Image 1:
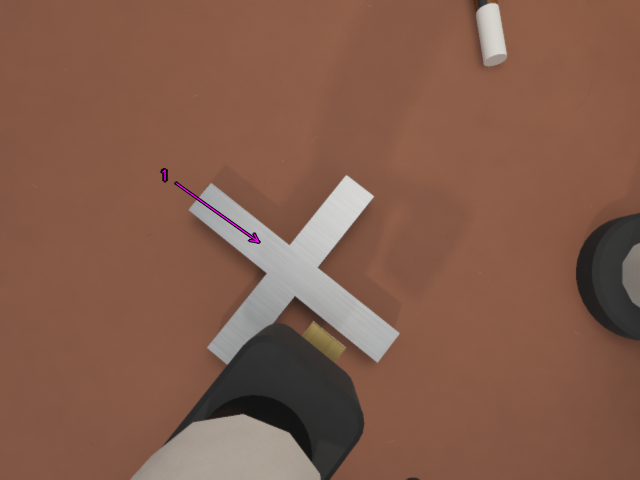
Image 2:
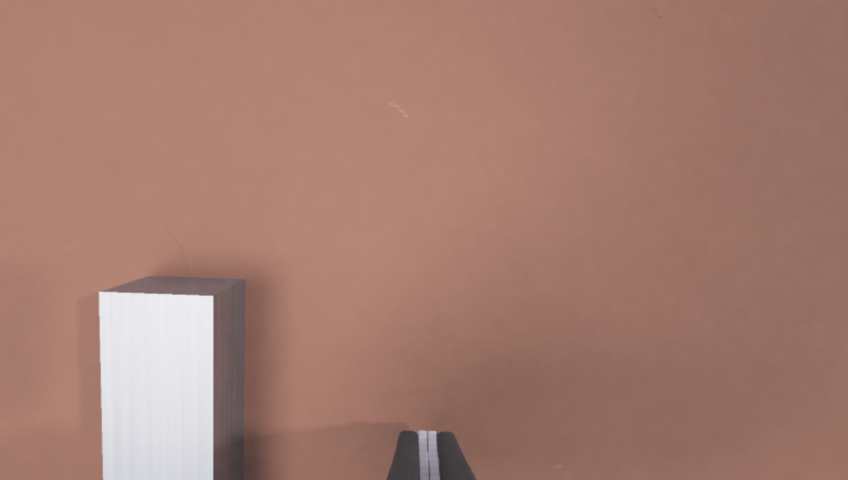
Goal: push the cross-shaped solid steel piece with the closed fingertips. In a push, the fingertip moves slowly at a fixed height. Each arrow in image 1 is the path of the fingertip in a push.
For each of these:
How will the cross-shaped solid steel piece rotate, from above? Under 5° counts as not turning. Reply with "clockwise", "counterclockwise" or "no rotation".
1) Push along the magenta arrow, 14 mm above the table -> no rotation
